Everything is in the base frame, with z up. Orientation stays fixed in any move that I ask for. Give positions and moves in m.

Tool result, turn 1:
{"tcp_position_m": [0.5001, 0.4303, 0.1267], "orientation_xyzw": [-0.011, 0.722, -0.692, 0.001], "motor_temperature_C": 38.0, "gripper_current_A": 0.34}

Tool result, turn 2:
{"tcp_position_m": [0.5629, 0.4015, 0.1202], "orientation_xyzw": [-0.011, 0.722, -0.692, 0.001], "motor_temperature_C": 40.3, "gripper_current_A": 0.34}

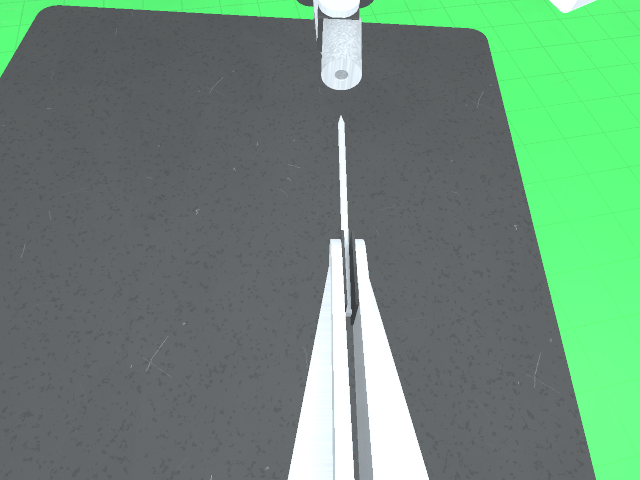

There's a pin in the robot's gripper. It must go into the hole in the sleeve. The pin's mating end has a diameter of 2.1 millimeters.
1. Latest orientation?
[-0.011, 0.722, -0.692, 0.001]
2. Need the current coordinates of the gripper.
[0.5629, 0.4015, 0.1202]
